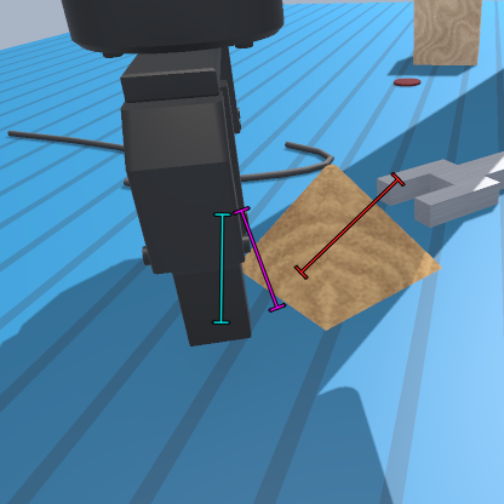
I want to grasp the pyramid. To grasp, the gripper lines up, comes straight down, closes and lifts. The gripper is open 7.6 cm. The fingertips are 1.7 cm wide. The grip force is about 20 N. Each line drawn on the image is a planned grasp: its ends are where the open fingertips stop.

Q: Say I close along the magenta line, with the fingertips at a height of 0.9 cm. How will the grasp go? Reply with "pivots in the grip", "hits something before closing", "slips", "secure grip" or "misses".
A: slips
